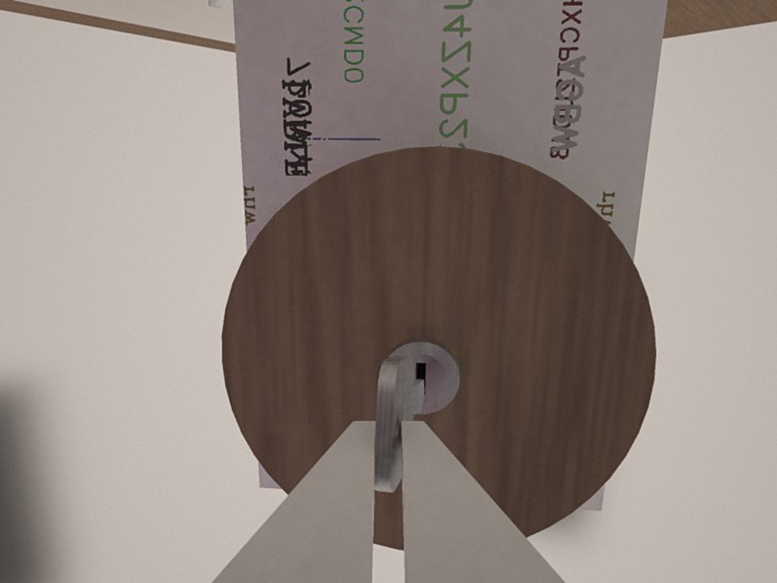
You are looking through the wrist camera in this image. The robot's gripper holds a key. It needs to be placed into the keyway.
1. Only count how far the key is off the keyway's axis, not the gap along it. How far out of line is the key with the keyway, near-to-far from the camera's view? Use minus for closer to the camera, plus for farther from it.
+4.0 mm

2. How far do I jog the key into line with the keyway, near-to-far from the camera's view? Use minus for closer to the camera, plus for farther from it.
-4.0 mm

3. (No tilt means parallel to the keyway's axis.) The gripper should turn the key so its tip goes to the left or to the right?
So the tip goes to the left.

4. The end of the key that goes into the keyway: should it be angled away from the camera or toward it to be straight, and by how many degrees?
Toward the camera, 17.6°

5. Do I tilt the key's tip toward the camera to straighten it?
Yes.

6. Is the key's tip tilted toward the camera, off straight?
No.
